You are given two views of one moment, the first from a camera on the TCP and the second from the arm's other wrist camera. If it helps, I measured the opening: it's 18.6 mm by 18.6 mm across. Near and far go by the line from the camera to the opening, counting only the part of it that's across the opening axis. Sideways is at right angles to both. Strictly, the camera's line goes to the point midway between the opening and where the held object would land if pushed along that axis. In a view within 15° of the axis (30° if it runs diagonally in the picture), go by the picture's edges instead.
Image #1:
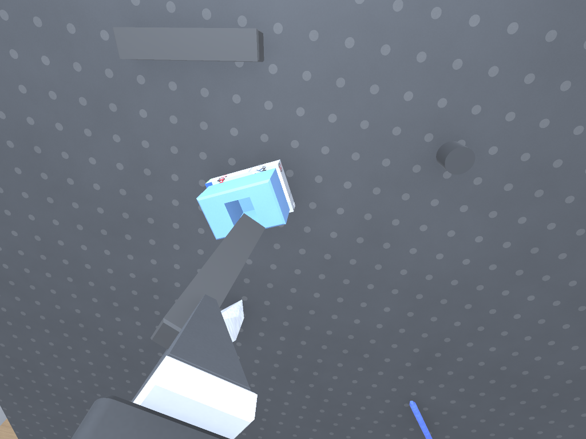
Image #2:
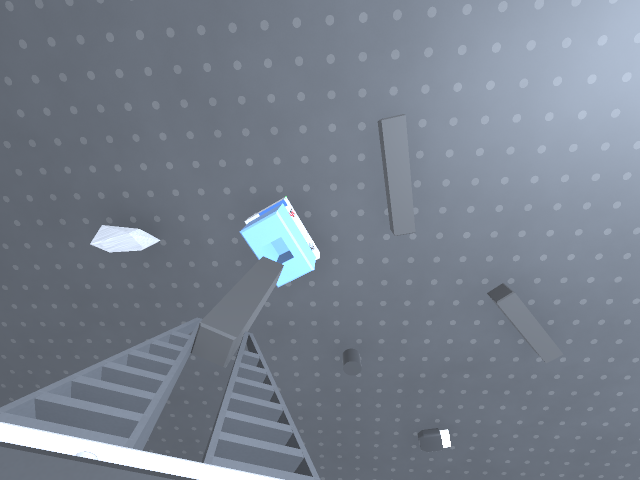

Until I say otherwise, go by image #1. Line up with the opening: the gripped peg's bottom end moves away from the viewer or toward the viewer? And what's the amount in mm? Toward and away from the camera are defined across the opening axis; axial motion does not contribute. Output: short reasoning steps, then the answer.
Image #1: tip at (249, 228), opening at (241, 212)
Image #2: tip at (270, 269), opening at (277, 252)
Let g be the gap along the axis, d the offset away from image #1's camera, and s the offset to the right in image #1
s ≈ 9.0 mm
In image #1 it looks 6.3 mm out along the axis: 0.5 g + 0.86 d - 0.04 s = 6.3
In image #2 it looks 0.7 mm across the axis (right is positive): -0.99 d + 0.16 s = 0.7
Solving: g = 12.0 mm, d = 0.7 mm
=> toward, 0.7 mm
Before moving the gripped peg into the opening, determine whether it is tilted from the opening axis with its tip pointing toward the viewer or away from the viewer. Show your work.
Tip at (249, 228)
50 mm back along its center line: (215, 278)
If it were straight, that would be at (224, 277)
The difference has a component of 6.3 px away from the viewer
At about 1.54 px/mm, that's 6.3 / 1.54 = 4.1 mm
Its rear end leans asin(4.1 / 50) = 5° that way, so its tip points toward the viewer
=> toward
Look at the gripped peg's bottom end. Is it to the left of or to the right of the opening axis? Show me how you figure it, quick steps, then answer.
Tip at (249, 228), opening at (241, 212)
Gap along the axis ≈ 11.8 mm
Pushed straight in, it lands at (253, 219)
Its miss has a component of 13.5 px to the right
Scale that way ≈ 1.5 px/mm
Offset = 13.5 / 1.5 = 9.0 mm
=> right
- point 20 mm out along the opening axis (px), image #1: (233, 226)
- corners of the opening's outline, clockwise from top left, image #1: (224, 203), (249, 196), (259, 221), (234, 227)
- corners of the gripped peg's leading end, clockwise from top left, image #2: (264, 257), (282, 265), (275, 282), (257, 274)
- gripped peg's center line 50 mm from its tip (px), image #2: (244, 303)
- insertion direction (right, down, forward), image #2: [0.05, -0.35, 0.93]
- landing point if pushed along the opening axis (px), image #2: (273, 262)
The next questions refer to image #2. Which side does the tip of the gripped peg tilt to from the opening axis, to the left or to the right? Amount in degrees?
right, 5°
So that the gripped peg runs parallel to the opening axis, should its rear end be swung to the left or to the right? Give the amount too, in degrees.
right, 5°
